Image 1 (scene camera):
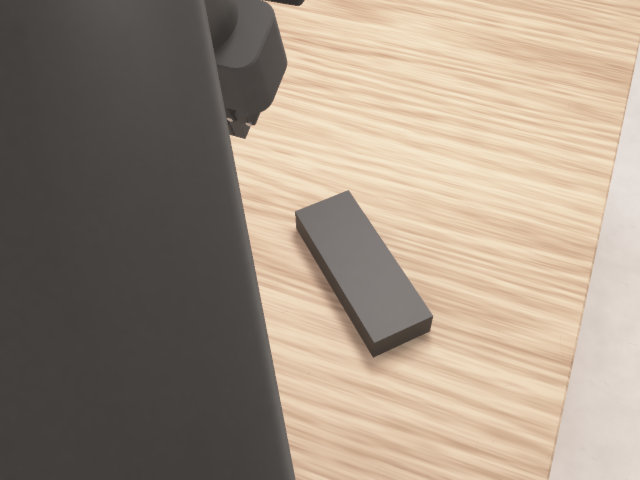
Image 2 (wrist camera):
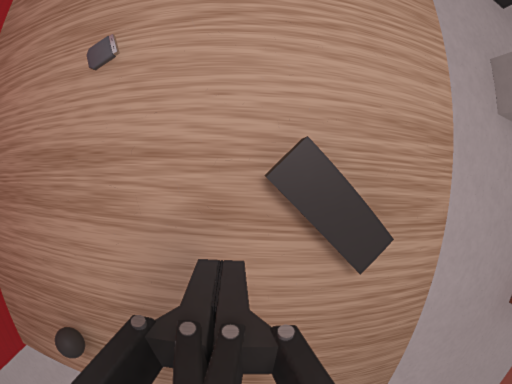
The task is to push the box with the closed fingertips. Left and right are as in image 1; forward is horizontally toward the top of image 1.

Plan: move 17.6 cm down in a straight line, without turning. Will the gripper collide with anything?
Yes
